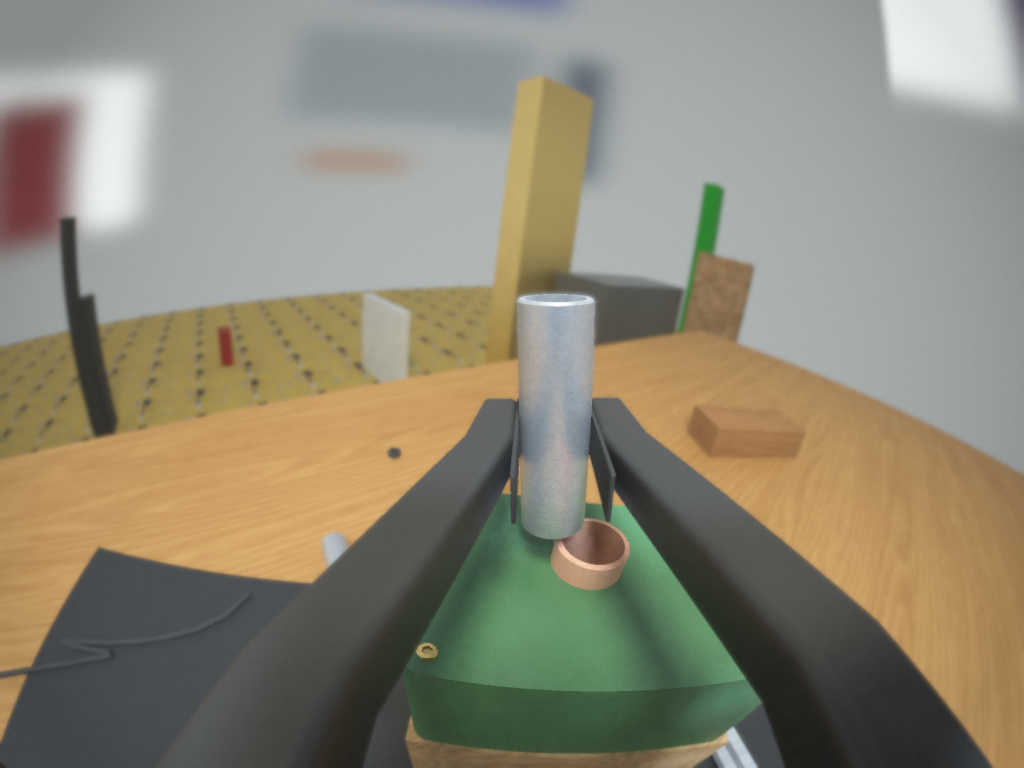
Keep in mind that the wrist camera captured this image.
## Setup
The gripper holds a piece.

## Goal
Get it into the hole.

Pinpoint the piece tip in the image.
[552, 519]
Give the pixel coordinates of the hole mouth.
[593, 541]
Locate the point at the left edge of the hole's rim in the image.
[562, 533]
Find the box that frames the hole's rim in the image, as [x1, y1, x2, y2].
[561, 520, 625, 565]
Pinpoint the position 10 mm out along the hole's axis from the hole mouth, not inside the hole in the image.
[602, 513]
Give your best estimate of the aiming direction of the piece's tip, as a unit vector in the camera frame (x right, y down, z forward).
[0.03, 0.95, 0.32]
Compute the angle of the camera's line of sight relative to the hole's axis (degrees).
49
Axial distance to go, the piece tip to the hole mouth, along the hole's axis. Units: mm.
3.8 mm
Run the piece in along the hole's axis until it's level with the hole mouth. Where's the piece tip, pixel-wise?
[550, 529]
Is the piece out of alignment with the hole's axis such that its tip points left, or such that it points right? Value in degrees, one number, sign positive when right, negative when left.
+9
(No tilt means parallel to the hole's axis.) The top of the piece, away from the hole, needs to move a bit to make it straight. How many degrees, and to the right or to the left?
9° to the right
